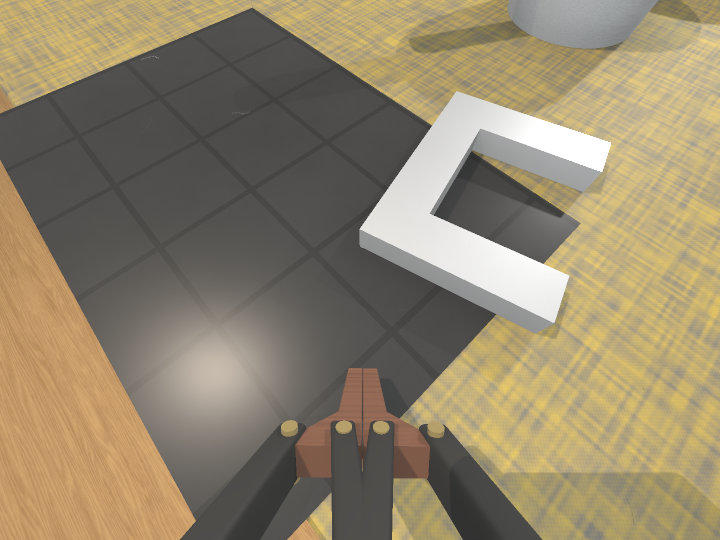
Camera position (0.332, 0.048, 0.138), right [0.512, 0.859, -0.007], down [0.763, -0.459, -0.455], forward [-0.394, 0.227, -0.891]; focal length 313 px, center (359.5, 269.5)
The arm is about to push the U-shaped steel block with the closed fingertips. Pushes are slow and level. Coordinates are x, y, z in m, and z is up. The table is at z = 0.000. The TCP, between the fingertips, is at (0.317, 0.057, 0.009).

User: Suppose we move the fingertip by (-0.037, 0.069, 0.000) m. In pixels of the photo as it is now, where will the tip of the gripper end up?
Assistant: (444, 236)

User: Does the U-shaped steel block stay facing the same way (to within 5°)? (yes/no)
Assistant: yes

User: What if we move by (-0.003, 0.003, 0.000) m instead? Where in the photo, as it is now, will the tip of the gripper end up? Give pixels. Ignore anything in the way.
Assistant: (364, 368)

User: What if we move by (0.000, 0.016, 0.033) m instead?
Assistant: (407, 336)

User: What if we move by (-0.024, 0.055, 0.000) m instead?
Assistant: (437, 269)
